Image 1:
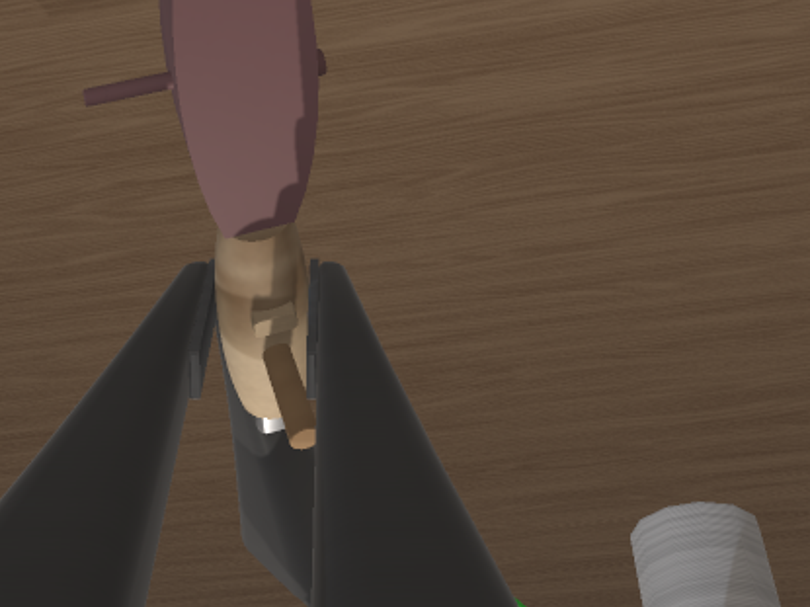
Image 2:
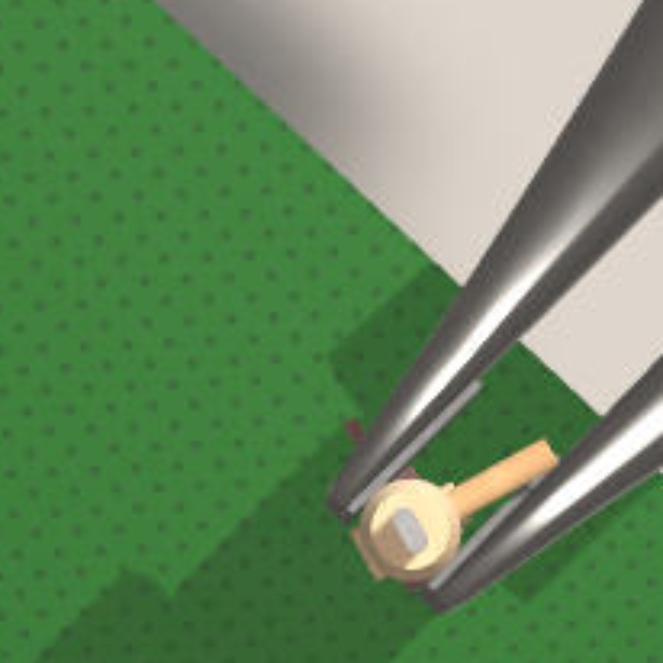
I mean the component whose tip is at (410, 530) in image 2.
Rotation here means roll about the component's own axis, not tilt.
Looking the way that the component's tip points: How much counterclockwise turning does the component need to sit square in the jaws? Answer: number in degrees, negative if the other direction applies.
-17
